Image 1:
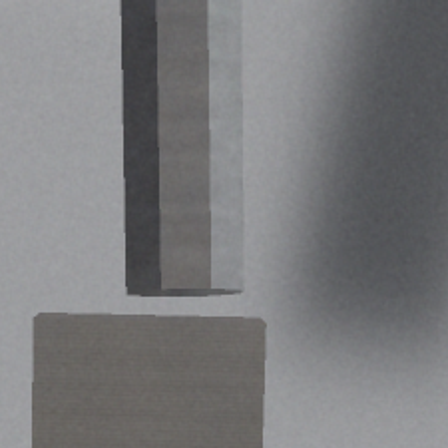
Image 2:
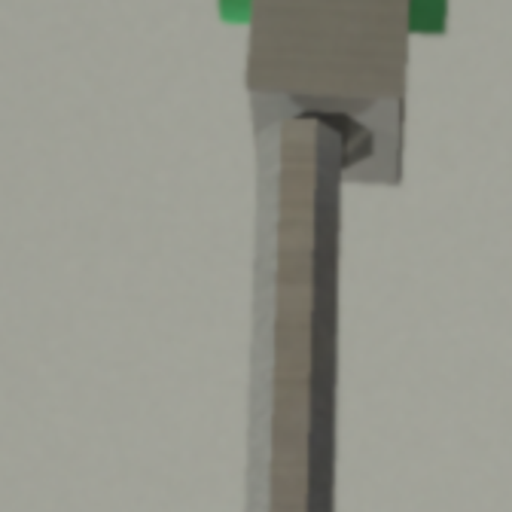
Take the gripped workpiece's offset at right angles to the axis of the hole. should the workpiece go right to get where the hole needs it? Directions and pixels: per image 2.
yes
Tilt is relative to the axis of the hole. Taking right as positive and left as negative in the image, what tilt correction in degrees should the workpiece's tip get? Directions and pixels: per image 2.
2°
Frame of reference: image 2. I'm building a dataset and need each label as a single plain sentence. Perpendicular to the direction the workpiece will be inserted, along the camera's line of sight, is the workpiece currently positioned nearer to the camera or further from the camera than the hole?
It is positioned nearer to the camera.
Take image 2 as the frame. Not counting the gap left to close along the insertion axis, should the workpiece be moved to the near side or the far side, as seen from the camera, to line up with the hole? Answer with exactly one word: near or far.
far
